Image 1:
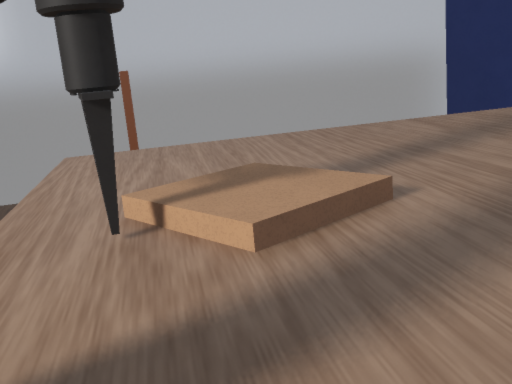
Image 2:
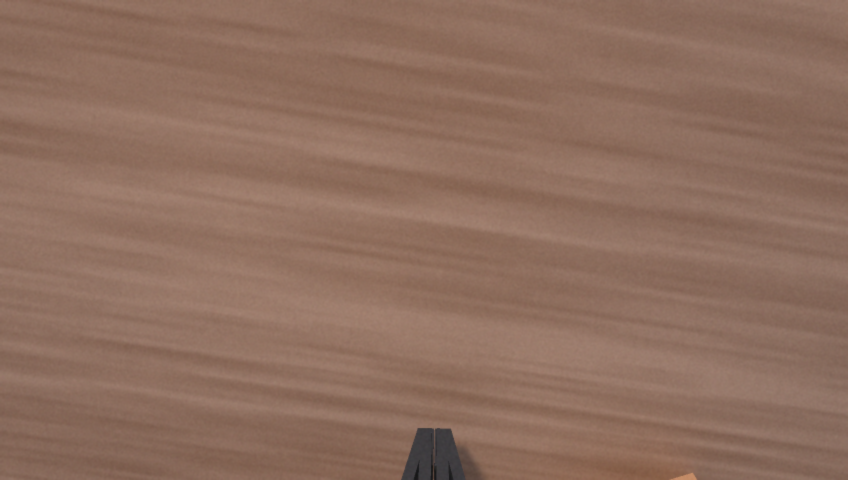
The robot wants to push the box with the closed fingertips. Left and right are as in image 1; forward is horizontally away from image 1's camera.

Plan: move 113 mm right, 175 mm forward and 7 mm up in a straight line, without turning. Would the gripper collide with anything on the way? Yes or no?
Yes
